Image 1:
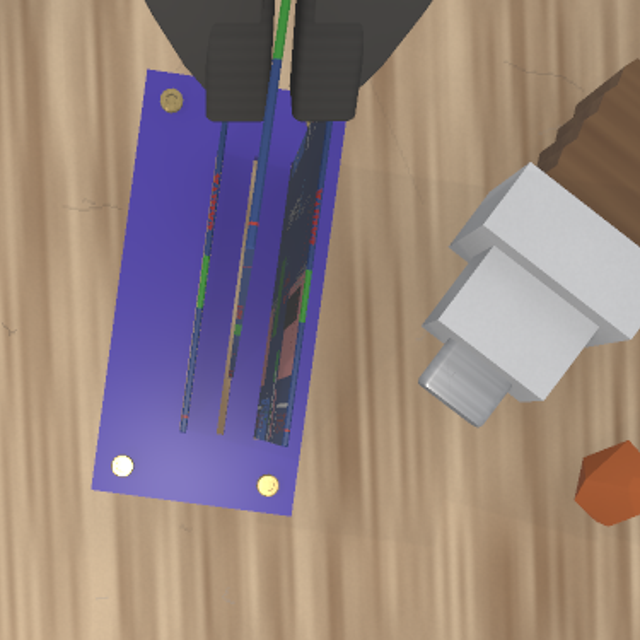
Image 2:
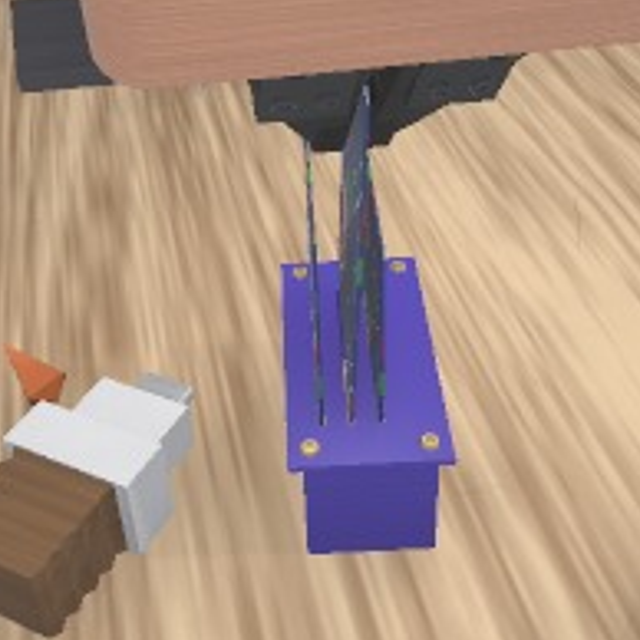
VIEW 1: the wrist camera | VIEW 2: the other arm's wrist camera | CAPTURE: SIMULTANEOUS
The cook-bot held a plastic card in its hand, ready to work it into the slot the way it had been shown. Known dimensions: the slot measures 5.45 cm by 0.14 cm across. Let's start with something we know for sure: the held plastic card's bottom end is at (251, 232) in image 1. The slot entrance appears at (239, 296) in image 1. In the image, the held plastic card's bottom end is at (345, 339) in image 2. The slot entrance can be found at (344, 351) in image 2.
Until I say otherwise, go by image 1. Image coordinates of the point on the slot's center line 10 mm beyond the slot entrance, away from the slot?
(242, 289)
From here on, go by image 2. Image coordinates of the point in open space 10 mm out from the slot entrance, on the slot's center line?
(343, 322)
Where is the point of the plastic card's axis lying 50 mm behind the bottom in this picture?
(351, 178)
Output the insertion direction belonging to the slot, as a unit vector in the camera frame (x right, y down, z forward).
[0.05, 0.80, 0.60]
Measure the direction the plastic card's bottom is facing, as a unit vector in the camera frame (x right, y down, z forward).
[0.01, 0.74, 0.67]
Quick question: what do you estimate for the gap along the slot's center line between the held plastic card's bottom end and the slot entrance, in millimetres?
13 mm
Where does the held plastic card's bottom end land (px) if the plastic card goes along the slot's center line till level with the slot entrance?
(346, 377)
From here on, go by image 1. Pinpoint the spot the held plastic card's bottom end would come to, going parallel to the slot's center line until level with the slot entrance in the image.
(247, 244)
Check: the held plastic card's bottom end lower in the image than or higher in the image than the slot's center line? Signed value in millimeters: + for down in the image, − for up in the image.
-10
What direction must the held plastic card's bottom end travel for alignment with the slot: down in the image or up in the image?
Down
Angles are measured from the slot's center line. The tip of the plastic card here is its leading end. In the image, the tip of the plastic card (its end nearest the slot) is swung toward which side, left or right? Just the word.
right
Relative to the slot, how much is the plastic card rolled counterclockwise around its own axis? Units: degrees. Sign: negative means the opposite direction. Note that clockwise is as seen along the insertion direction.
-0.6
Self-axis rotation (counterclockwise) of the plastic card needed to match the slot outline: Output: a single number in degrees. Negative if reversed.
0.6
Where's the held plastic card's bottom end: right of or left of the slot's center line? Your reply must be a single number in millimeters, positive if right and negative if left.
2
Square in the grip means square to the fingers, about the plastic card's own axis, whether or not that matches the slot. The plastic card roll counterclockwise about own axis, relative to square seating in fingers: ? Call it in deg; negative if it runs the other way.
-8.7
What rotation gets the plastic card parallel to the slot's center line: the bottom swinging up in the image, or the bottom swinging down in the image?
Up
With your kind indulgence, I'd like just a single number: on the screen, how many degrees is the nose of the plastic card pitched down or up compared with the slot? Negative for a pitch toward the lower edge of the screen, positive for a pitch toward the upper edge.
-5.6°
